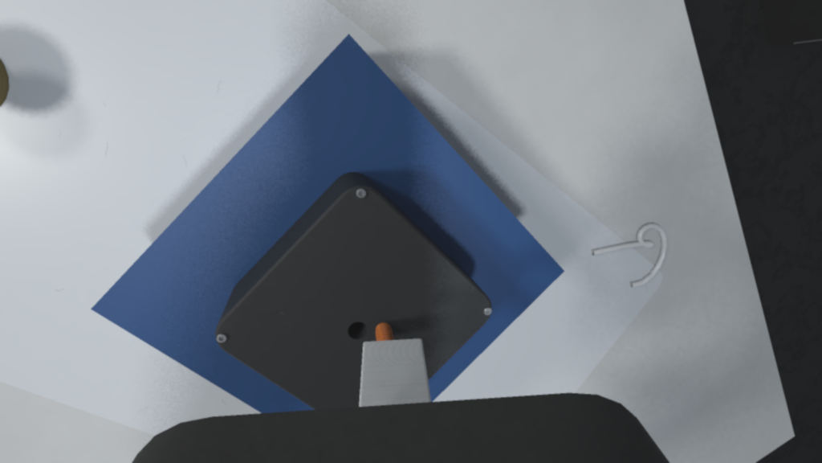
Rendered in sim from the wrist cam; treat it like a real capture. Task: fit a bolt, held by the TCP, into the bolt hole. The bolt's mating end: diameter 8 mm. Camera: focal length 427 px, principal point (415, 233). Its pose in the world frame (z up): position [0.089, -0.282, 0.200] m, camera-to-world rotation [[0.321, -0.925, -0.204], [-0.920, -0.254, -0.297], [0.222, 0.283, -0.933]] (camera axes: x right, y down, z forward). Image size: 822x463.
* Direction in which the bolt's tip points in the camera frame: [-0.14, -0.22, 0.97]
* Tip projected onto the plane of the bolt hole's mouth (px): (383, 329)
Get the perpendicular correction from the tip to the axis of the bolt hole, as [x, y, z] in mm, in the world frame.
[-3.3, 11.9, 0.0]
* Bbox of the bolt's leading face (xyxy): [375, 322, 391, 337]
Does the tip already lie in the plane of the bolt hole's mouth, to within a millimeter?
Yes
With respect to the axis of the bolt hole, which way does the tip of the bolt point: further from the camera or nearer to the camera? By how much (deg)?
5 degrees further
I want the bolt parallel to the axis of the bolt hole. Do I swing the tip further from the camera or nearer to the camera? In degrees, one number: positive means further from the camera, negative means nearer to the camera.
-5
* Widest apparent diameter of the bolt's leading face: 16 px
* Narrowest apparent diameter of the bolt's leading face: 15 px
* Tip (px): (383, 329)
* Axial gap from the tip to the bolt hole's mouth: 0.06 cm
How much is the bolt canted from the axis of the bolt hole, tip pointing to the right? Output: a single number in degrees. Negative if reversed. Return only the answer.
4
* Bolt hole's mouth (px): (357, 330)
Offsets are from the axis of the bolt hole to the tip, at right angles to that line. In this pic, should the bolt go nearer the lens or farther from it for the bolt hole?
Nearer
